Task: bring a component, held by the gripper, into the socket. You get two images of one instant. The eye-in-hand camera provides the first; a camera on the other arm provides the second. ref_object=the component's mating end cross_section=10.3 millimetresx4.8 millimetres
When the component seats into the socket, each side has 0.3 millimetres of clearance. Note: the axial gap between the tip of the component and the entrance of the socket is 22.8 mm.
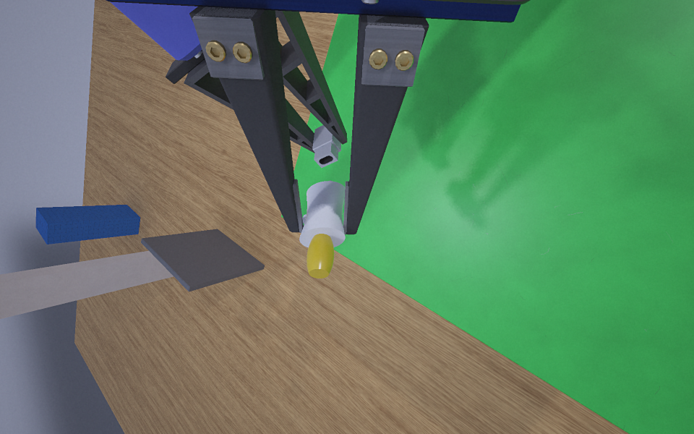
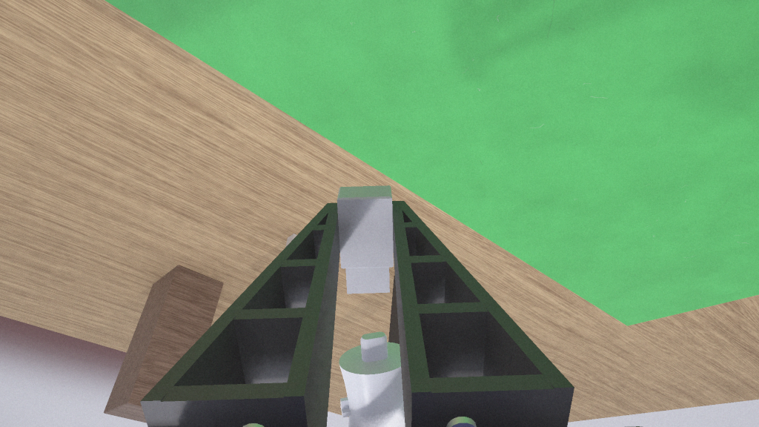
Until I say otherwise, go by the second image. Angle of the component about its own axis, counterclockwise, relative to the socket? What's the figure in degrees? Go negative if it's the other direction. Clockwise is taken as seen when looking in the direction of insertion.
-11
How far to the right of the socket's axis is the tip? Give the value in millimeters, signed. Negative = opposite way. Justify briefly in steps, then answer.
Tip at (373, 335), socket at (368, 286)
Gap along the axis ≈ 22.8 mm
Pushed straight in, it lands at (371, 283)
Its miss has a component of 3.1 px right
Scale that way ≈ 2.7 px/mm
Offset = 3.1 / 2.7 = 1.1 mm
Answer: 1.1
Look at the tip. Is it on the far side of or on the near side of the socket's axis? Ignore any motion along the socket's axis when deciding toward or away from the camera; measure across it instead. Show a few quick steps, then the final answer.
The second image: tip at (373, 335), socket at (368, 286)
The first image: tip at (327, 183), socket at (326, 160)
Let g be the gap along the axis, d the offset away from the second image's camera, and s the offset to the right in the second image
s ≈ 1.1 mm
In the second image it looks 18.9 mm out along the axis: 0.87 g - 0.49 d = 18.9
In the first image it looks 16.2 mm out along the axis: 0.68 g + 0.59 d - 0.44 s = 16.2
Solving: g = 22.8 mm, d = 2.0 mm
Answer: Far side
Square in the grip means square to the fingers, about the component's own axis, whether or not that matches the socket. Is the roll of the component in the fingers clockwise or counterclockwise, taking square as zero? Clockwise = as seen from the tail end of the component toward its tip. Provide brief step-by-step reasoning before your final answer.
Across its tip, its midline runs from (362, 337) to (384, 333)
Square in the fingers, that would run from (363, 339) to (382, 331)
So it's rolled about 22° counterclockwise
Answer: Counterclockwise
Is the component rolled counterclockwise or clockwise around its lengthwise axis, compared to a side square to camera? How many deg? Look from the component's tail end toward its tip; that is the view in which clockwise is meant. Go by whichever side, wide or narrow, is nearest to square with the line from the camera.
Clockwise, 9 degrees
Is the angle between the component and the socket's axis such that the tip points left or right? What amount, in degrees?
Left, 2 degrees
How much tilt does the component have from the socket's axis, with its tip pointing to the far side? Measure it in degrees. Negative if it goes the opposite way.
4
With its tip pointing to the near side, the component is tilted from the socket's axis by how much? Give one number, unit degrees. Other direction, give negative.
-4
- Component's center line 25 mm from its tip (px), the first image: (324, 209)
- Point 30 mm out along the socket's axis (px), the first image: (323, 190)
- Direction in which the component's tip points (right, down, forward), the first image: [0.02, -0.76, 0.65]
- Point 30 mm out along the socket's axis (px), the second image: (371, 354)
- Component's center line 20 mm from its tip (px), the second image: (376, 380)
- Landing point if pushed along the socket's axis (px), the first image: (328, 161)
